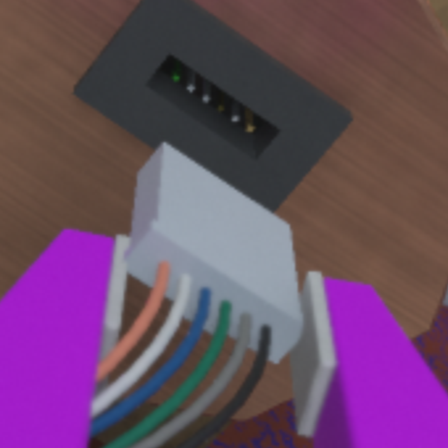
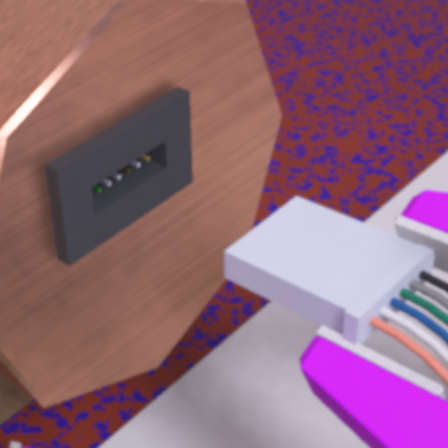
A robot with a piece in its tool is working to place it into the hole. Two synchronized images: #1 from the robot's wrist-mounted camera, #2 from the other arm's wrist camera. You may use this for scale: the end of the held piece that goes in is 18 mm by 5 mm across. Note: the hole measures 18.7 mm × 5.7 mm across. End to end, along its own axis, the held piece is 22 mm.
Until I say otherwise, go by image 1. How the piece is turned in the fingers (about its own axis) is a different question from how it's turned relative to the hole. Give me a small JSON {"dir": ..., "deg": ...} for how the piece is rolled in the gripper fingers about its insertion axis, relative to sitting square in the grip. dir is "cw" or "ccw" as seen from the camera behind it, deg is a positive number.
{"dir": "cw", "deg": 24}
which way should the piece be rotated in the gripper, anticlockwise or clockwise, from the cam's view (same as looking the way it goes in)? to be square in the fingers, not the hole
anticlockwise
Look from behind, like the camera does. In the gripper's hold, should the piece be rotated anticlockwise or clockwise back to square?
It should be rotated anticlockwise by 24 degrees.
